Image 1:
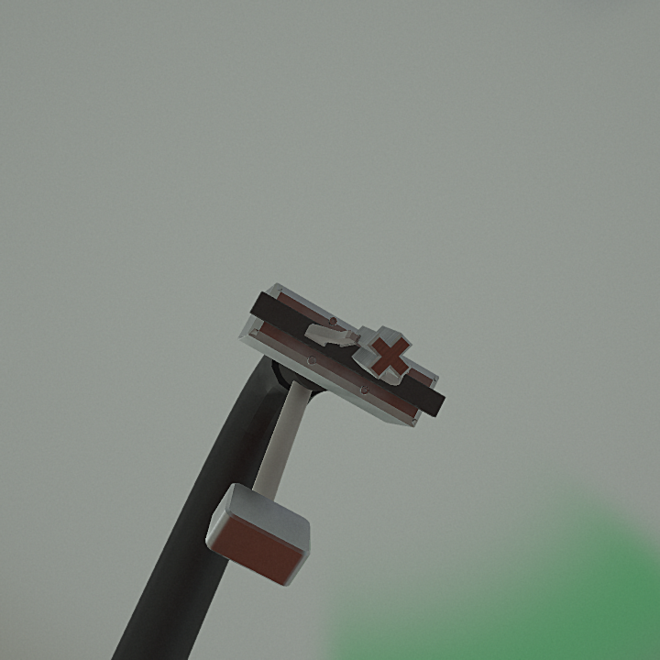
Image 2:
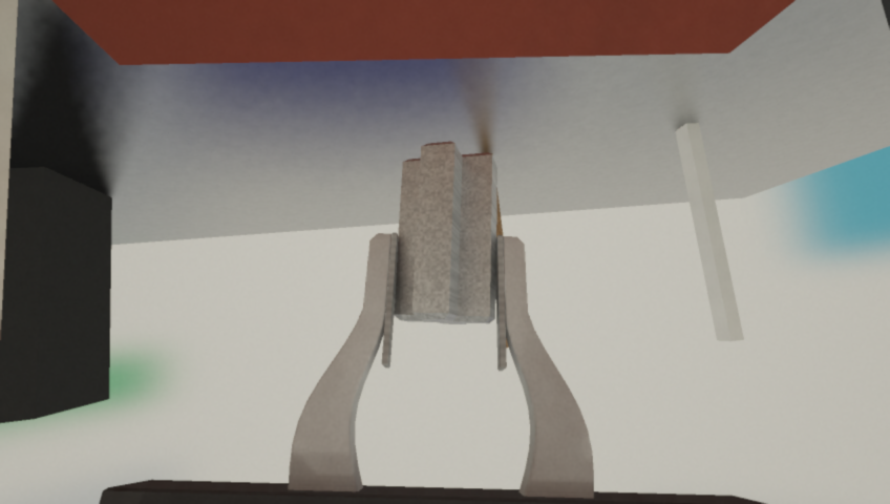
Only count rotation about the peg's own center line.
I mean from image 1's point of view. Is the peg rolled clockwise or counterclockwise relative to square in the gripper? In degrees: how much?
Clockwise, 15 degrees

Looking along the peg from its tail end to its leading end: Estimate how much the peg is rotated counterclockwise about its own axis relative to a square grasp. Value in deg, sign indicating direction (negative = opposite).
15

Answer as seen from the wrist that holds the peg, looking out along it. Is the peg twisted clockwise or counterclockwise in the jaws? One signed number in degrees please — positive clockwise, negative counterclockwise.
-15

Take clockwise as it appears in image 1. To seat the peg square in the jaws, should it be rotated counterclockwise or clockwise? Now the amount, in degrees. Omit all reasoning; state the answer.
Counterclockwise, 15 degrees
